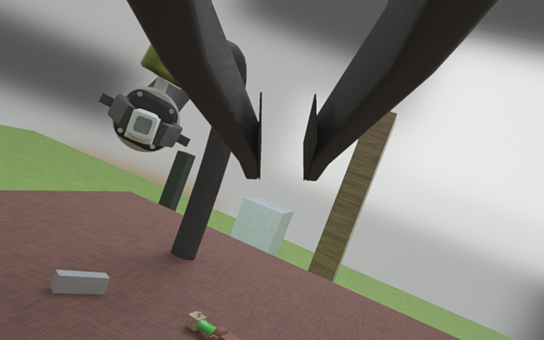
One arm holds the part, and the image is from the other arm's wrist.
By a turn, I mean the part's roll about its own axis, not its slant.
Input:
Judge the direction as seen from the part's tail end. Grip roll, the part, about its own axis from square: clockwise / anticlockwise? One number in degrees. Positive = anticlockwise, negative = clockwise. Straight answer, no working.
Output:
-8
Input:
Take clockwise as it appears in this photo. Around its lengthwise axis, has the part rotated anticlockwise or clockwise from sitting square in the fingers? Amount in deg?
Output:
Anticlockwise, 8°
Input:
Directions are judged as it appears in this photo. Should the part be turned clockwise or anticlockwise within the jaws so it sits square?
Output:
Clockwise
